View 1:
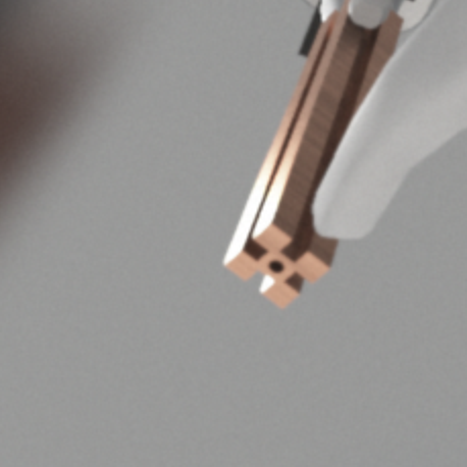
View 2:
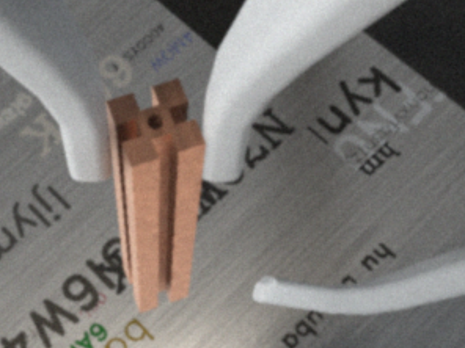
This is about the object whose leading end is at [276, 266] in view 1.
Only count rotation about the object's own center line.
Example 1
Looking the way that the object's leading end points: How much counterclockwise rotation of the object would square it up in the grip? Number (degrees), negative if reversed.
-20
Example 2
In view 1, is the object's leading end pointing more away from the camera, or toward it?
toward
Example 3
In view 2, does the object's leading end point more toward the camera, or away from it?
away
